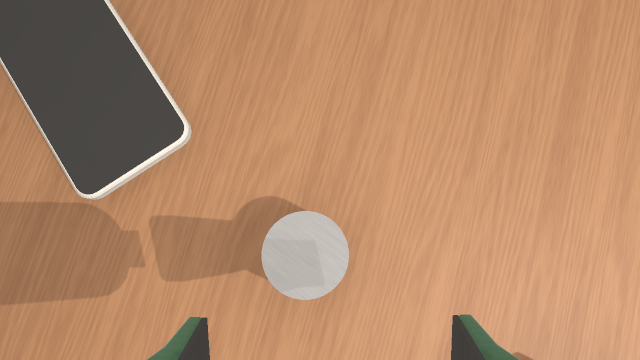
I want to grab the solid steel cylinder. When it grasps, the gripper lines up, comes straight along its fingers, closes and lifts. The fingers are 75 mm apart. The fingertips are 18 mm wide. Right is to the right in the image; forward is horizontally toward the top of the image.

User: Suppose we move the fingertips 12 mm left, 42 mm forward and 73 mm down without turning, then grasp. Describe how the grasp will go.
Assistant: It's held firmly, and lifts cleanly.
